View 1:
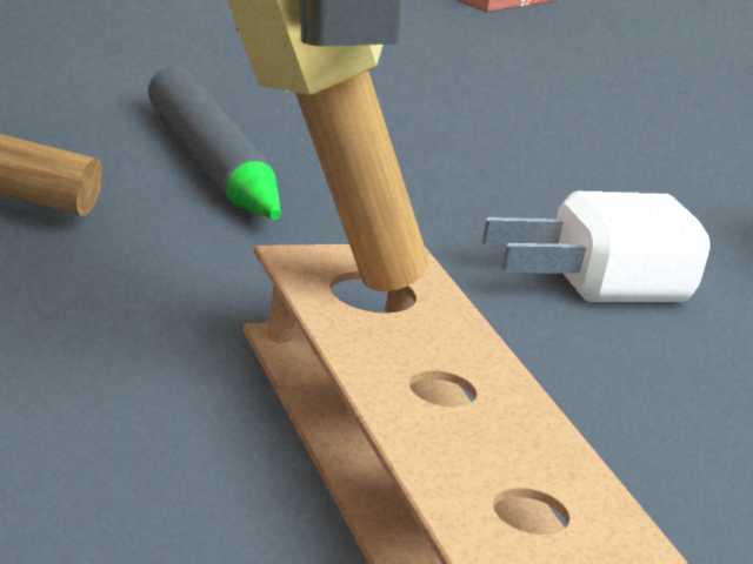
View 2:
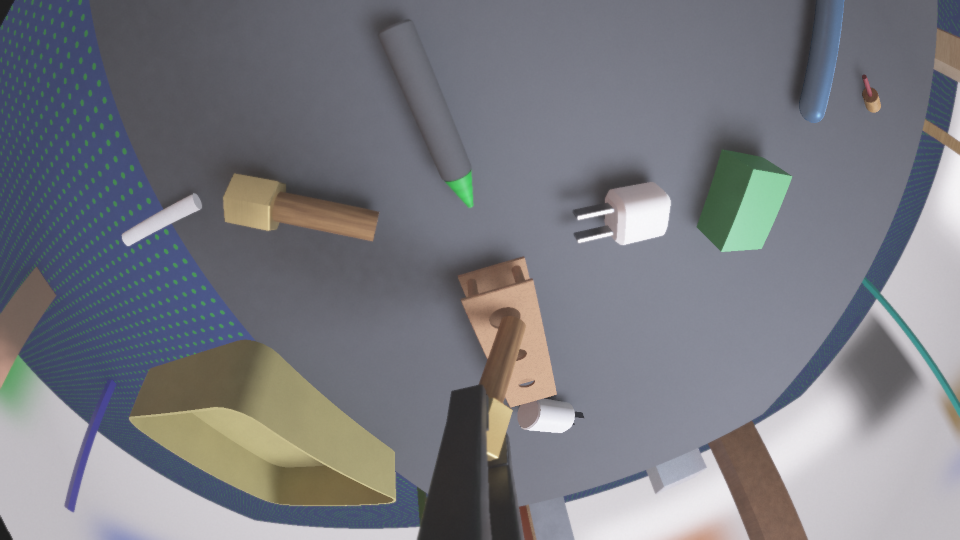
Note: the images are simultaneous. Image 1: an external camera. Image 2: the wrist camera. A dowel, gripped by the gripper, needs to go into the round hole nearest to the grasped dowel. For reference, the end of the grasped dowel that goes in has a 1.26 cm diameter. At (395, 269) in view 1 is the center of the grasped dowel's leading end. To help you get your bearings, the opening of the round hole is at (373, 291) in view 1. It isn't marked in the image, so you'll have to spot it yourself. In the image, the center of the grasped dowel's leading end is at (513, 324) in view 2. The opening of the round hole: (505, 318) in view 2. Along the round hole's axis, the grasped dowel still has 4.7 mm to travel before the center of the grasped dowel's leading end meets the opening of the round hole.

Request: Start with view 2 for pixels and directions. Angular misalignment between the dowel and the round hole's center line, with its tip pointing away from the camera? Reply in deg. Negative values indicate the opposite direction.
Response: -2
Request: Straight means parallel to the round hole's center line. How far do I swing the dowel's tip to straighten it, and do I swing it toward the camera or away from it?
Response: 2°, away from the camera
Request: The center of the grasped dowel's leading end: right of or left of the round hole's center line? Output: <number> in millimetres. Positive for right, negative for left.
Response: 3.3
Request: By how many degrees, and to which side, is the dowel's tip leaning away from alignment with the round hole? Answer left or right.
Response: 27 degrees, right
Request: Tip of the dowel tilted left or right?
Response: Right
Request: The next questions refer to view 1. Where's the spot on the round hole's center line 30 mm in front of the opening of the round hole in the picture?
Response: (400, 138)
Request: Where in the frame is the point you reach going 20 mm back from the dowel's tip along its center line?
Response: (364, 179)
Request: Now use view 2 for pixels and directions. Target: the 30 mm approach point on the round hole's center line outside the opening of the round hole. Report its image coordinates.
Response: (517, 367)
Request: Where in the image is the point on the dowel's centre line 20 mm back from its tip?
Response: (502, 358)
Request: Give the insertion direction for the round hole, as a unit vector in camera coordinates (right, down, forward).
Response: [-0.15, -0.62, 0.77]
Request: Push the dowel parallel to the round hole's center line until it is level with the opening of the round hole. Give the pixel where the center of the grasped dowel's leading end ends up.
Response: (511, 317)
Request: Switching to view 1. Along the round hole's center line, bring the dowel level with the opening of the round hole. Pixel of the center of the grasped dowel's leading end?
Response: (390, 292)
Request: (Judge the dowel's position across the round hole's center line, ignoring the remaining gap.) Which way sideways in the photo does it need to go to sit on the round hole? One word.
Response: left
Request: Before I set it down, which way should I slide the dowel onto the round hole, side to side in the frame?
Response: Left
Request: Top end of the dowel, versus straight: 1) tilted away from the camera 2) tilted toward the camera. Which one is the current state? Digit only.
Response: 2
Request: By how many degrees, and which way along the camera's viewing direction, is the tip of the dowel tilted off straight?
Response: 13° away from the camera
